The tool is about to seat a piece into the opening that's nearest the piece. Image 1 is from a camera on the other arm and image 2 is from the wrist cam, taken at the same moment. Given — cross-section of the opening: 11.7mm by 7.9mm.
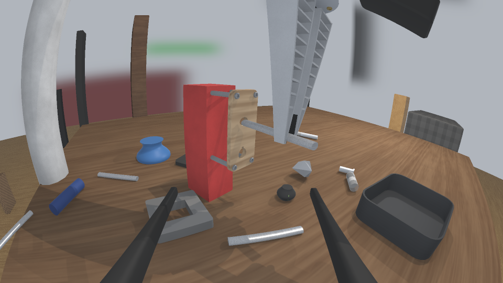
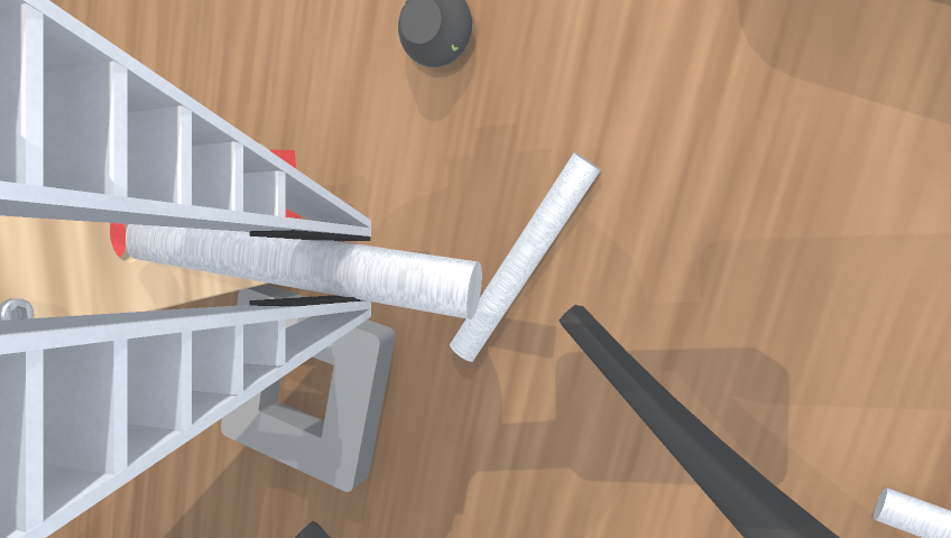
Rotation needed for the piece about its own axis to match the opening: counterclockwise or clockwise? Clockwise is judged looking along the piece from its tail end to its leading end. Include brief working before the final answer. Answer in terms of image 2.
Across its leading end, its midline runs from [135, 258] to [140, 212]
Matched to the opening, that would run from [138, 258] to [137, 212]
So it's rolled about 8° clockwise
=> Counterclockwise

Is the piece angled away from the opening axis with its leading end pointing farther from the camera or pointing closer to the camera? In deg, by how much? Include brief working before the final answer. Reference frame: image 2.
If it were straight, the piece would be seen about 41° from end-on
It's seen about 42° from end-on
Its tail end leans 42 - 41 = 1° farther from the camera, so its leading end points closer to the camera
=> 1° closer

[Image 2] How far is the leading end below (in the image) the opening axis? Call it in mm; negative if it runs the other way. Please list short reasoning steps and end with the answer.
Leading end at [138, 235], opening at [127, 234]
Gap along the axis ≈ 2.1 mm
Pushed straight in, it lands at [131, 235]
Its miss has a component of 1.5 px down in the image
Scale that way ≈ 4.59 px/mm
Offset = 1.5 / 4.59 = 0.3 mm
=> 0.3

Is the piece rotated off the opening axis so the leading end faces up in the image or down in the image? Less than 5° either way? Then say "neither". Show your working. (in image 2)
Leading end at [138, 235]
50 mm back along its center line: [332, 267]
If it were straight, that would be at [331, 230]
The difference has a component of 37.1 px down in the image
At about 5.26 px/mm, that's 37.1 / 5.26 = 7.1 mm
Its tail end leans asin(7.1 / 50) = 8° that way, so its leading end points up in the image
=> Up
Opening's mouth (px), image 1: [243, 121]
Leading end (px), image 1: [245, 122]
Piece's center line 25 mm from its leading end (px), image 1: [263, 128]
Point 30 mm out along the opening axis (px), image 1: [268, 127]
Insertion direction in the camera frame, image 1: [-0.77, -0.25, 0.59]
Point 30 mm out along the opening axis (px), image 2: [235, 231]
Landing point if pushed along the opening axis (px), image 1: [243, 122]
